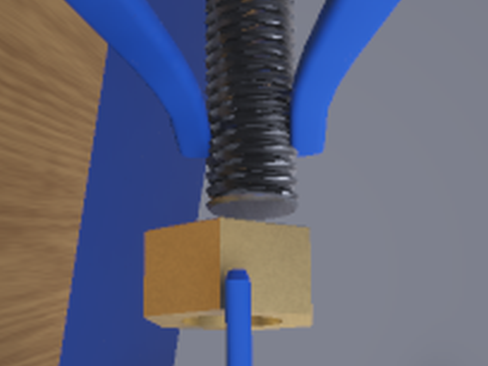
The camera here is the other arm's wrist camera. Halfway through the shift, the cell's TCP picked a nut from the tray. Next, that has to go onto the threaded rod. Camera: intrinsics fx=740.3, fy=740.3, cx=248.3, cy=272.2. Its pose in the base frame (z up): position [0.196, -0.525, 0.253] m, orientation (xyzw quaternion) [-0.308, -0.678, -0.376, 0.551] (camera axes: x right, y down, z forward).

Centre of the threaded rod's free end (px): [252, 210]
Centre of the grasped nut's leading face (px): [232, 239]
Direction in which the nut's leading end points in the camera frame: [0.00, -0.98, 0.18]
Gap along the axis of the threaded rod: 6.7 mm
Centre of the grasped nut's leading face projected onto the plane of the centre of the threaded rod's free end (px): [231, 207]
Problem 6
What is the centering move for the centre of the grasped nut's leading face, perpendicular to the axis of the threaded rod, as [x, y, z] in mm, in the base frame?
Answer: [-1.9, 2.3, 4.0]
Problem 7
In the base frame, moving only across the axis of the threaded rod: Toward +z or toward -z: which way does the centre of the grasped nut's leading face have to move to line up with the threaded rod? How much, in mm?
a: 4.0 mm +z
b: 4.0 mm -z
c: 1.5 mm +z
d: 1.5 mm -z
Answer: a
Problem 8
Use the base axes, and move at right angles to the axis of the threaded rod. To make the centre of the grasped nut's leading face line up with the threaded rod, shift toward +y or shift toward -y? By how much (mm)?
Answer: Hard to tell from this view: probably between 1.0 mm -y and 10.0 mm +y. A closer look or another angle would help.
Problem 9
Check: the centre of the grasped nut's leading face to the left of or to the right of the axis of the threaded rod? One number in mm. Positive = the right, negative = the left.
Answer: -4.3
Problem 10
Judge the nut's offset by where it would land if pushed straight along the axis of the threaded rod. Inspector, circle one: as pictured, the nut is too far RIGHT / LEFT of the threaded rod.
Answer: Left
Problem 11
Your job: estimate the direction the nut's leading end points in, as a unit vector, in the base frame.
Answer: [-0.91, -0.36, -0.19]
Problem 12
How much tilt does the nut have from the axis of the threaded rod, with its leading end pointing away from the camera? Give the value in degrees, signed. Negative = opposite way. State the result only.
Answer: 1.6
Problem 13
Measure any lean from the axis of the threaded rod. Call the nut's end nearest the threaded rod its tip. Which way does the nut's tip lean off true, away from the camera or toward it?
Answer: Away
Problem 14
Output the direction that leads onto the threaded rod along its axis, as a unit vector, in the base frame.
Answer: [-0.90, -0.39, -0.20]
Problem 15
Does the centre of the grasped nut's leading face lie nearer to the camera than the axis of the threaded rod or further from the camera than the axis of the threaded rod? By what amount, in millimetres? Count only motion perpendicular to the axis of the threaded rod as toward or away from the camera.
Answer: 2.5 mm nearer
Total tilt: 1.7°
